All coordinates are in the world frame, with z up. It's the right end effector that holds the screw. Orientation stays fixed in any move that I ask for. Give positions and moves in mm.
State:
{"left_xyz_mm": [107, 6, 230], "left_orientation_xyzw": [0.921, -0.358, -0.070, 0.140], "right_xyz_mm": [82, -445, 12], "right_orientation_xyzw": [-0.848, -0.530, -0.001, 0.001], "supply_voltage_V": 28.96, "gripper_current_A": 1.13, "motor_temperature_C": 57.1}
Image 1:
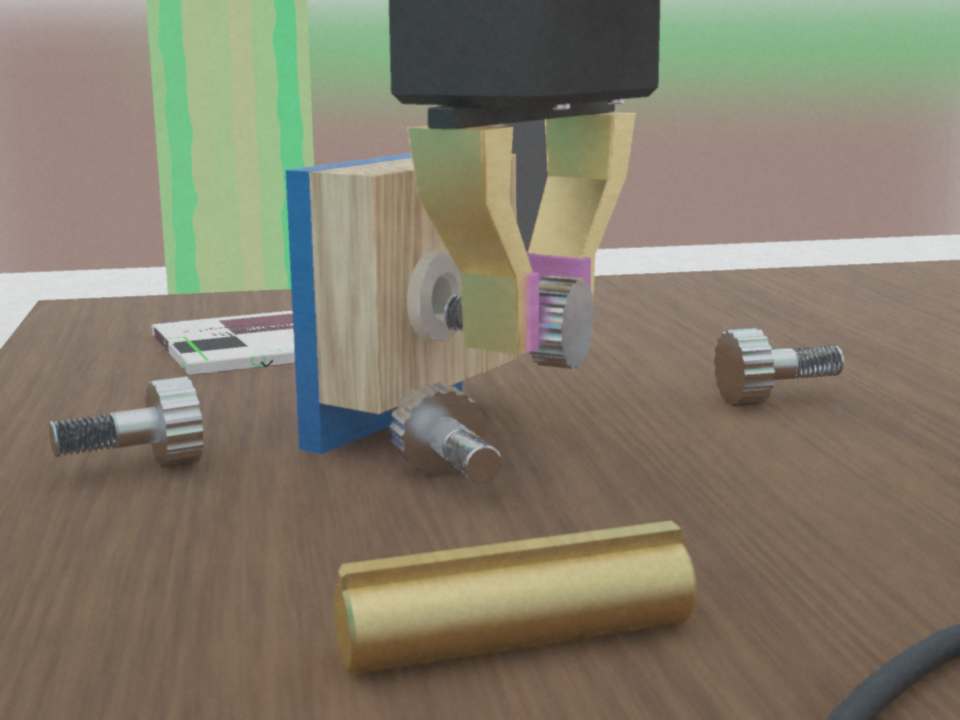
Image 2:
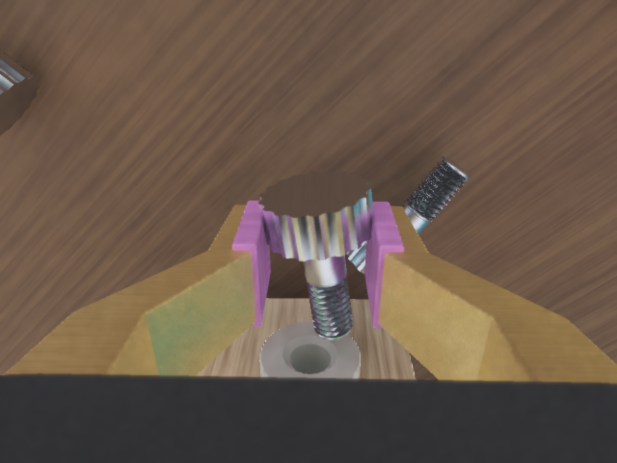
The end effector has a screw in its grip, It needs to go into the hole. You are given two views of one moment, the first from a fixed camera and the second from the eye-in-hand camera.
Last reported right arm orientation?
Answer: [-0.848, -0.530, -0.001, 0.001]
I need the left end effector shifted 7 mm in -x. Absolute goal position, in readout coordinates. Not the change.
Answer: [100, 6, 230]
